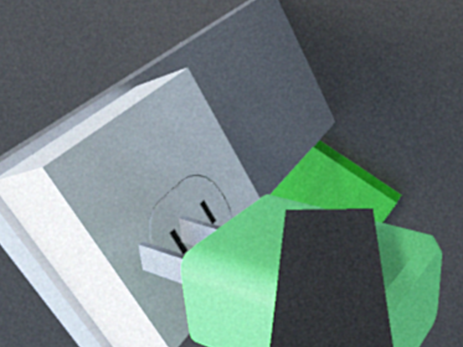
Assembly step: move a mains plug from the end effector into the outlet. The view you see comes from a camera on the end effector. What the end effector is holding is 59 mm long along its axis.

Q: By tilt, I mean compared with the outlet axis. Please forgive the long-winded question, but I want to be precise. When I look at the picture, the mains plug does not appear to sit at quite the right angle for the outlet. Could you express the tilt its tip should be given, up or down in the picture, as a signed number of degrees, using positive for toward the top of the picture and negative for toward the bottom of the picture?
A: -19.9°
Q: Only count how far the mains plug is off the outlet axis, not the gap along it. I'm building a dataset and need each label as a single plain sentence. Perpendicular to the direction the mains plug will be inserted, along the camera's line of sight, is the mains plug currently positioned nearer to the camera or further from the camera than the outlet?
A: It is positioned nearer to the camera.
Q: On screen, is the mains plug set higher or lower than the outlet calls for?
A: lower
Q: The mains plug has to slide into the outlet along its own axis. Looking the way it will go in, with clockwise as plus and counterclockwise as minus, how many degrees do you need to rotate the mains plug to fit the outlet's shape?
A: -9.6°
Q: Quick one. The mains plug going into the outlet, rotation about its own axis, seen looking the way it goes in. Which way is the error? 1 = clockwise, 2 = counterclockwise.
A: 1
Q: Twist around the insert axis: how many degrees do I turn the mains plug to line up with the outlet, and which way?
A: 9.6°, counterclockwise
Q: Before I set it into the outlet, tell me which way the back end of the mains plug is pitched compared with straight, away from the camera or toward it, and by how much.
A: Away from the camera by 8.5°
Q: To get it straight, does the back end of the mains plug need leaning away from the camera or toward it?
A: Toward the camera
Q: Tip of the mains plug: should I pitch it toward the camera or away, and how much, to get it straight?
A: Away, 8.5°
